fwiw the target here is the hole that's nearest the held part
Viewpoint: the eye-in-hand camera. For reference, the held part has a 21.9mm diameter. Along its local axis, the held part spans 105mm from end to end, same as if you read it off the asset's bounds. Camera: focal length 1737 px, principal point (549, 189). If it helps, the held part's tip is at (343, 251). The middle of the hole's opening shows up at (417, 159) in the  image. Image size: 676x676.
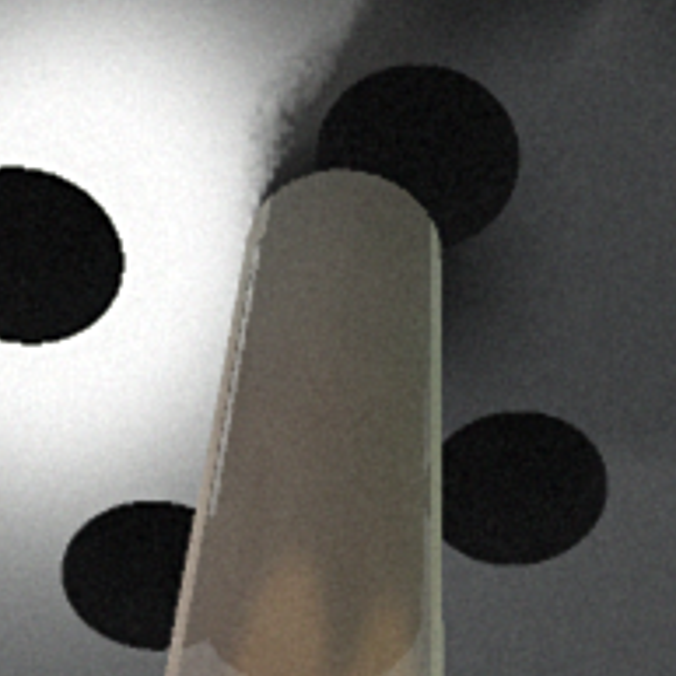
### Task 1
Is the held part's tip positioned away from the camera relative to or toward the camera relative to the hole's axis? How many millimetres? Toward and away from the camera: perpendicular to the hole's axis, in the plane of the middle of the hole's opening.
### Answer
10.6 mm away
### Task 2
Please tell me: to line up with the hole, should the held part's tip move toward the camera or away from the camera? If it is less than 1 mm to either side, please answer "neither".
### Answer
Toward
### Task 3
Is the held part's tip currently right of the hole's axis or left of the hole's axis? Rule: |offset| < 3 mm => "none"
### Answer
Left
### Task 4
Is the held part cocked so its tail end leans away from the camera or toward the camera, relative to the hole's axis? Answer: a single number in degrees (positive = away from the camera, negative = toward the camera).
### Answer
4
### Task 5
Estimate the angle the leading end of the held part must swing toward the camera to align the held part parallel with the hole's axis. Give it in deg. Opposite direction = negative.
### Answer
-4
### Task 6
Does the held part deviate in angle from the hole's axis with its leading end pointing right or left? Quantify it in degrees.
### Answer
1° right
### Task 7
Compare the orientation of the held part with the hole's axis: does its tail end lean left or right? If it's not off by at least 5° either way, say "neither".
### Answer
neither
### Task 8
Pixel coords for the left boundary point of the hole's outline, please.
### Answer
(314, 156)
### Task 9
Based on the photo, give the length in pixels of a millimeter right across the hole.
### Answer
8.9
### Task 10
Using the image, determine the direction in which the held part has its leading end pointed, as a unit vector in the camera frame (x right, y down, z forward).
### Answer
[-0.06, -0.48, 0.87]
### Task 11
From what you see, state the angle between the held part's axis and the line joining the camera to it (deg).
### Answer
31
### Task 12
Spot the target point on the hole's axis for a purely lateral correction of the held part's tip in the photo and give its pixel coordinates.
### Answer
(417, 168)
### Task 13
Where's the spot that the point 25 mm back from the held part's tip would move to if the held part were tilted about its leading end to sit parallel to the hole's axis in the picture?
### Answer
(335, 363)
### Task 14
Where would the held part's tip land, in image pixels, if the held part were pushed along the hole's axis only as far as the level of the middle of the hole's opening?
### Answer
(344, 242)
